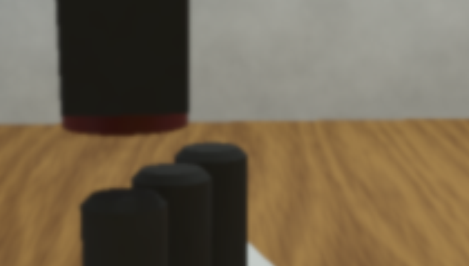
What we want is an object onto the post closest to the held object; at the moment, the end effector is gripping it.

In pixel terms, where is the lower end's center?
(125, 125)

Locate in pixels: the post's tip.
(122, 194)

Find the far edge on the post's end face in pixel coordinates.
(122, 187)

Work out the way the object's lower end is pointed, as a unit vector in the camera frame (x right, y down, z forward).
[0.02, 0.94, 0.33]

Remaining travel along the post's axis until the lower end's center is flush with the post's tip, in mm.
12 mm

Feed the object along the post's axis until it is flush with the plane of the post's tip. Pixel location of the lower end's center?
(127, 190)

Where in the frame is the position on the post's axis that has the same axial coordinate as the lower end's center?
(121, 128)

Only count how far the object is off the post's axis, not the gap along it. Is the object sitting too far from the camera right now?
Yes

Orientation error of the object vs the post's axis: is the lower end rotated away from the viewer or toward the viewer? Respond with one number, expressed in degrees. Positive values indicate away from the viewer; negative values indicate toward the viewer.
0

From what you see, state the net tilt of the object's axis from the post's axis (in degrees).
0
